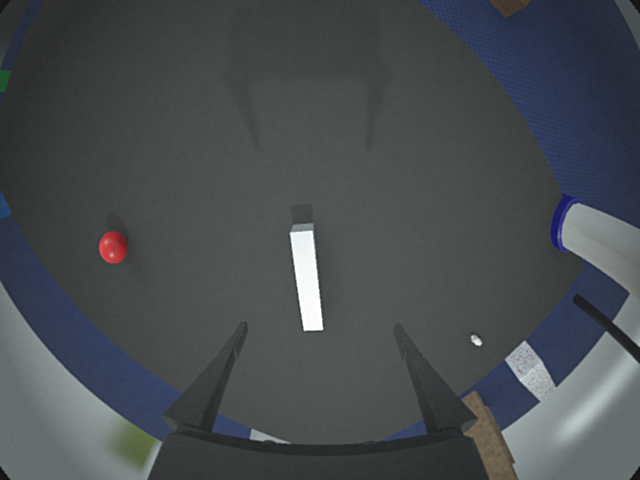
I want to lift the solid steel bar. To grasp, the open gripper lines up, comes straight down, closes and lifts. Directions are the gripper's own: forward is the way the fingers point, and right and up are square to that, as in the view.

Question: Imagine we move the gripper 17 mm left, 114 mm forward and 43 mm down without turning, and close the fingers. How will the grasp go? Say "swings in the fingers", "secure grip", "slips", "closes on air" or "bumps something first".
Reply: secure grip
